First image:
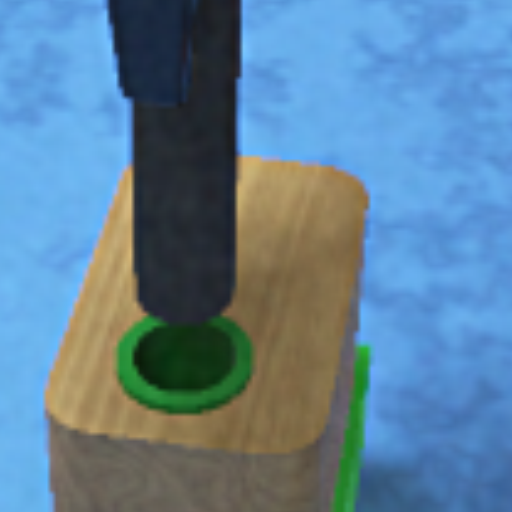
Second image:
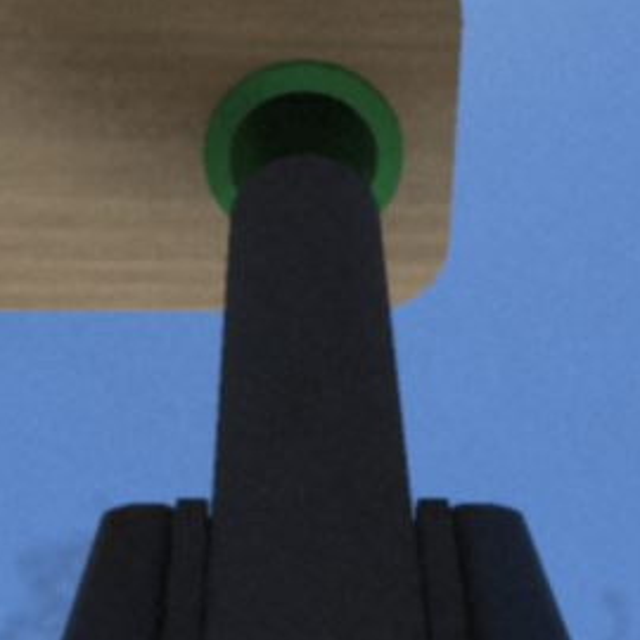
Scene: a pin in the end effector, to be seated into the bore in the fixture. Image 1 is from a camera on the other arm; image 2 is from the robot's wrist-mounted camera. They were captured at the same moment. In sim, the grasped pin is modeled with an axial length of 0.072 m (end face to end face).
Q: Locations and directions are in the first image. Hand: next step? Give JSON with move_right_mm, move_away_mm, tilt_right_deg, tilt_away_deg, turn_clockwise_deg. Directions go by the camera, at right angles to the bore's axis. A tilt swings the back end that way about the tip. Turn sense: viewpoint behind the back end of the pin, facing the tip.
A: {"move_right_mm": 0.0, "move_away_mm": 0.0, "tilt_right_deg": 0, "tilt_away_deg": 0, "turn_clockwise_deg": 0}
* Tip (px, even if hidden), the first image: (184, 295)
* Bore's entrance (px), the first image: (184, 355)
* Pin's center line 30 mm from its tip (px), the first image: (184, 126)
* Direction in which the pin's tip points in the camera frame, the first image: [-0.08, 0.80, 0.60]
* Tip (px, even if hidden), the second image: (304, 218)
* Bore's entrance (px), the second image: (303, 160)
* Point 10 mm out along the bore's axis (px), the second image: (304, 208)
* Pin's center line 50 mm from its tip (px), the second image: (313, 595)
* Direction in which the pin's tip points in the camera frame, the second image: [0.00, -0.52, 0.85]
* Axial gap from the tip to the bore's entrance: 11.9 mm
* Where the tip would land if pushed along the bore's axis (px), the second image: (303, 160)
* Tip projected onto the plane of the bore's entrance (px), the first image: (184, 355)
